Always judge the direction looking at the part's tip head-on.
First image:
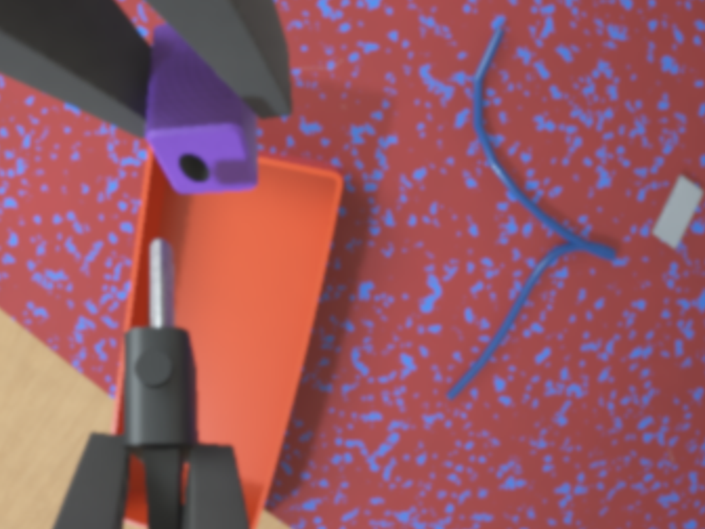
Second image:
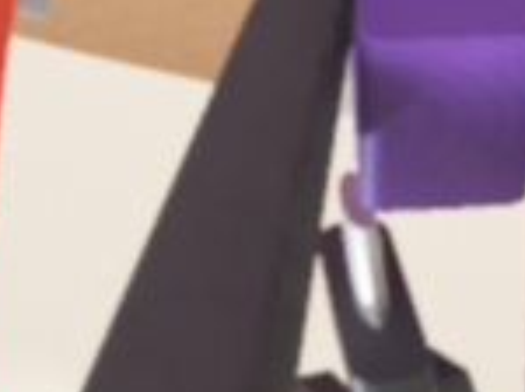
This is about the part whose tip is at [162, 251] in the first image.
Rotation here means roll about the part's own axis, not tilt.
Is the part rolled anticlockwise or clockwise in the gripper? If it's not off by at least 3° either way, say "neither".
Clockwise
